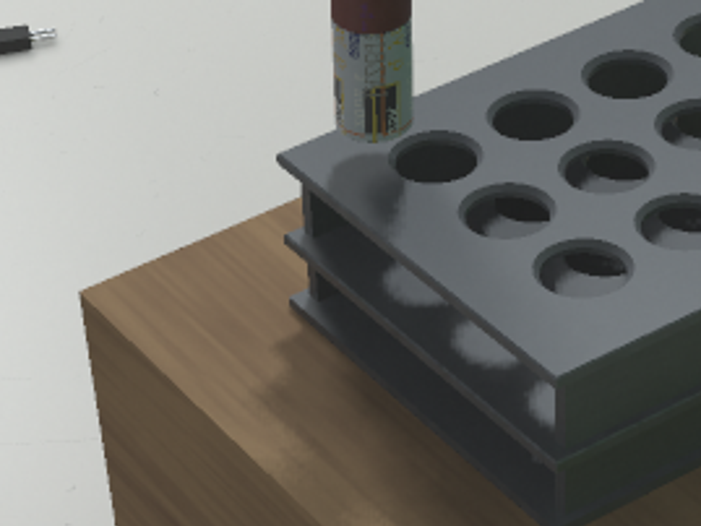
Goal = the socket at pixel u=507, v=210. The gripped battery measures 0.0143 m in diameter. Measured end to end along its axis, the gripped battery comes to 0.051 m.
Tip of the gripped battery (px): (374, 122)
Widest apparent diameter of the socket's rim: 86 px
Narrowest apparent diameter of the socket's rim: 49 px
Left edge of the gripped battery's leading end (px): (335, 123)
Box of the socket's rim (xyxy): [464, 186, 550, 235]
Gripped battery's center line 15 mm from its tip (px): (372, 50)
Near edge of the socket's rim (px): (508, 235)
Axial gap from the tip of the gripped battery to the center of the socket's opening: 7.1 mm
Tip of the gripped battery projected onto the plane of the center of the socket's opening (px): (376, 155)
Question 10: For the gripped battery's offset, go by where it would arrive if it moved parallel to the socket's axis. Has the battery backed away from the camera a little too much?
Yes
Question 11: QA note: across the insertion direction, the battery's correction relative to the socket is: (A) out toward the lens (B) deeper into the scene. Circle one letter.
A
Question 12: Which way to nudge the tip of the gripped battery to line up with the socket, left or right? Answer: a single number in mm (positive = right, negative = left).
+23.3
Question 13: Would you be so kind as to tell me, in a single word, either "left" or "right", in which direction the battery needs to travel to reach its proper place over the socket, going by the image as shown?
right
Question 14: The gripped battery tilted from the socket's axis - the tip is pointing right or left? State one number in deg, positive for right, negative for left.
-2
